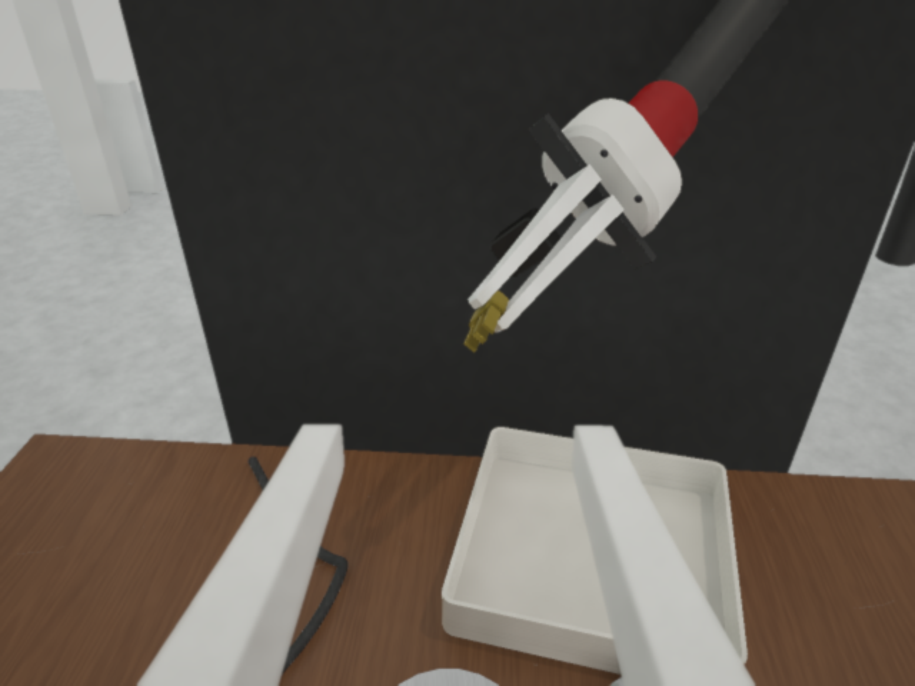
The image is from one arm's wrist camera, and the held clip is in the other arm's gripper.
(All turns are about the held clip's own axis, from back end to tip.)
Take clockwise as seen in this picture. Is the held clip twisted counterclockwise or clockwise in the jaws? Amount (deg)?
Counterclockwise, 10 degrees
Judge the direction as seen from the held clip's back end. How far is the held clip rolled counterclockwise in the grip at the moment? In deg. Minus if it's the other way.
-10
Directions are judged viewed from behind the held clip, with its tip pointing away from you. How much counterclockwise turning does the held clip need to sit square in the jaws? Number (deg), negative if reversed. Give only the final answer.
10
